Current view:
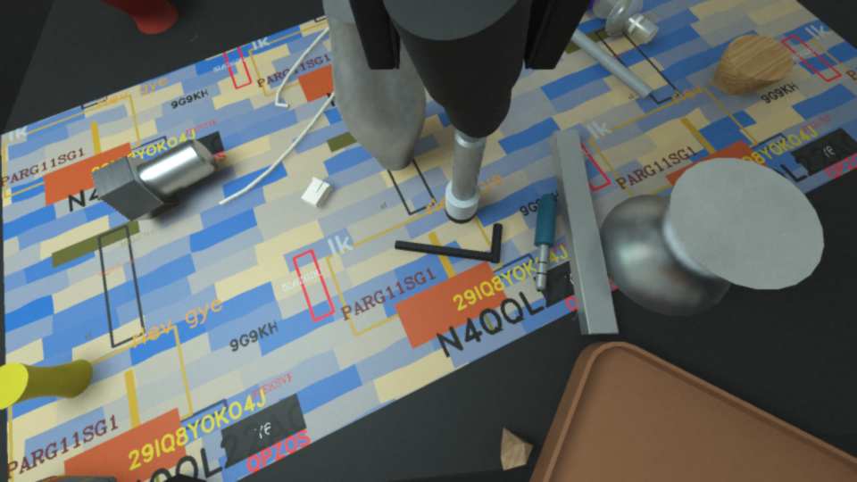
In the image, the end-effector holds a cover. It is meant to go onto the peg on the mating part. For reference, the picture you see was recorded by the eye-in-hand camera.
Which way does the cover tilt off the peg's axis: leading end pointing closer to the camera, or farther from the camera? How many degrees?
Farther, 20°

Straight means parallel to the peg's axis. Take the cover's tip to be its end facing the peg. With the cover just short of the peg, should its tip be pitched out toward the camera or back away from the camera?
Out toward the camera

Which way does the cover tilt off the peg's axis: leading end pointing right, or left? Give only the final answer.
Right

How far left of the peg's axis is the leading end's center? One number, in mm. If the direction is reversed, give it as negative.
-2.3
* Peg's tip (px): (471, 131)
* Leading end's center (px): (479, 114)
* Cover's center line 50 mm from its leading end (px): (467, 42)
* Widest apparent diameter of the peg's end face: 26 px
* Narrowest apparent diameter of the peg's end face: 22 px
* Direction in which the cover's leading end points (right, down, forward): [0.22, -0.01, 0.97]
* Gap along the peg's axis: 11.1 mm
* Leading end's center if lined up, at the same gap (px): (473, 114)
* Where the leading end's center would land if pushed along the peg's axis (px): (476, 131)
